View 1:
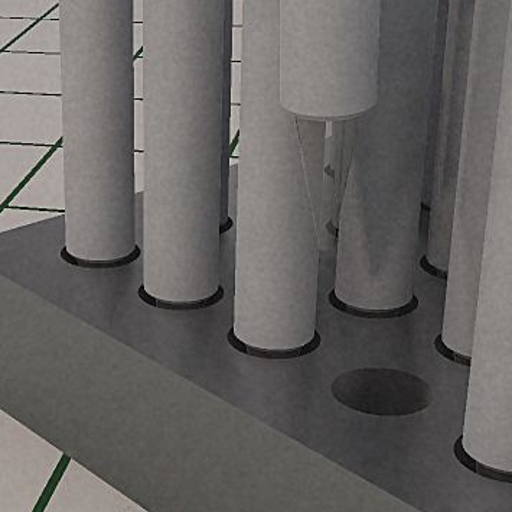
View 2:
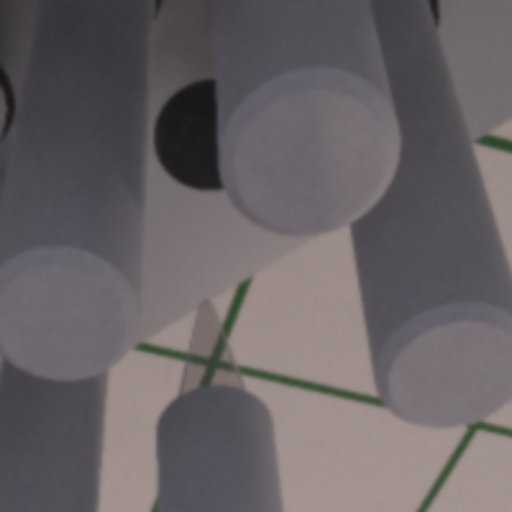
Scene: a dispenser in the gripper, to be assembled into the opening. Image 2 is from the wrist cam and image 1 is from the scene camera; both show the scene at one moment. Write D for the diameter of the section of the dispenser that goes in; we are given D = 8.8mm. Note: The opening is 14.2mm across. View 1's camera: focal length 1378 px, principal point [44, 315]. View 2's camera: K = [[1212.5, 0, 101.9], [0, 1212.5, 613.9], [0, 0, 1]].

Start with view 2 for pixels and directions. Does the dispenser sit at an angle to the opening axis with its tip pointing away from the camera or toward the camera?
toward

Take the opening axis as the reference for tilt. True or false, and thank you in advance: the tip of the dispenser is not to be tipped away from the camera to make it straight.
False

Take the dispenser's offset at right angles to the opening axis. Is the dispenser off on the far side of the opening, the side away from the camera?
Yes
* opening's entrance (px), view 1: [382, 391]
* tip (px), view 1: [325, 248]
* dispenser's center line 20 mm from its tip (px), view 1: [327, 106]
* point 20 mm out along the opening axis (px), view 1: [392, 260]
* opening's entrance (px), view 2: [211, 137]
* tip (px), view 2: [206, 306]
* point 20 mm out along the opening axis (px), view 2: [214, 226]
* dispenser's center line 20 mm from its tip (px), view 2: [214, 425]
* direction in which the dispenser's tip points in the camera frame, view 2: [0.01, -0.78, 0.63]
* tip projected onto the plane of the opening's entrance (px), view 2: [204, 205]
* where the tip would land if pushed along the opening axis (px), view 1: [317, 390]
